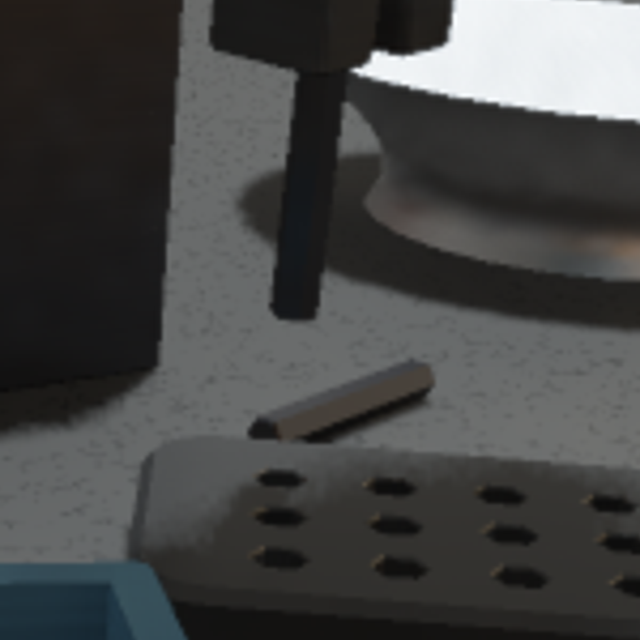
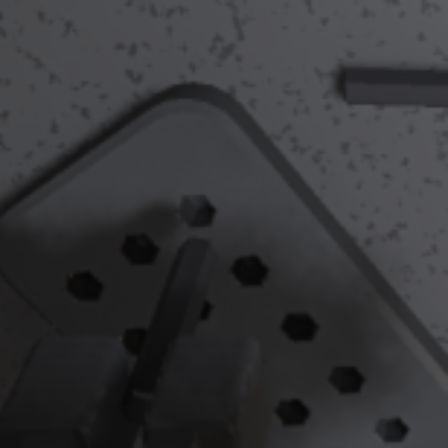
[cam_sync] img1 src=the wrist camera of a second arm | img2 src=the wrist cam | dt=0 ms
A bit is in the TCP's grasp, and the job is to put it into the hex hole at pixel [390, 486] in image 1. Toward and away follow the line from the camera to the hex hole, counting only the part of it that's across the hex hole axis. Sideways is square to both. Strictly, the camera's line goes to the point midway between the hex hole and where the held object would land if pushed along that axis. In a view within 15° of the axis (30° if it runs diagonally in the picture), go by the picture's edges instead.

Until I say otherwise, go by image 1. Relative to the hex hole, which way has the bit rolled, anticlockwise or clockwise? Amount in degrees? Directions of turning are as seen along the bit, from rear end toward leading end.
17° clockwise
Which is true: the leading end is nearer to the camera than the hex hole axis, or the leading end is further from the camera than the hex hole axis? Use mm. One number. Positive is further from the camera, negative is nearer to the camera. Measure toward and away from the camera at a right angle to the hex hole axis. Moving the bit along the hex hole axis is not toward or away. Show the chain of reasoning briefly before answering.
Image 1: leading end at (293,315), hex hole at (390,486)
Image 2: leading end at (199,252), hex hole at (249,271)
Let g be the gap along the axis, d the offset away from image 1's camera, and s the offset to the right in image 1
s ≈ -11.1 mm
In image 1 it looks 15.4 mm out along the axis: 0.94 g + 0.35 d + 0.01 s = 15.4
In image 2 it looks -0.6 mm out along the axis: 0.51 g - 0.66 d + 0.56 s = -0.6
Solving: g = 15.3 mm, d = 3.3 mm
So: 3.3
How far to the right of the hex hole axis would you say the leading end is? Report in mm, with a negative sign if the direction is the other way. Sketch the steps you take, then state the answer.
Leading end at (293,315), hex hole at (390,486)
Gap along the axis ≈ 15.3 mm
Pushed straight in, it lands at (279,463)
Its miss has a component of 112.4 px to the left
Scale that way ≈ 10.12 px/mm
Offset = 112.4 / 10.12 = 11.1 mm
So: -11.1
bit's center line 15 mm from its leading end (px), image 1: (311,163)
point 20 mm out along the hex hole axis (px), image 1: (412,288)
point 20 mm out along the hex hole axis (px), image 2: (227,351)
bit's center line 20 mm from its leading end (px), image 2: (165,347)
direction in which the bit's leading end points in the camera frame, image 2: [0.00, -0.60, 0.80]
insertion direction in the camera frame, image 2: [-0.02, -0.56, 0.83]
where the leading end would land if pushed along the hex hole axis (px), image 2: (218,196)
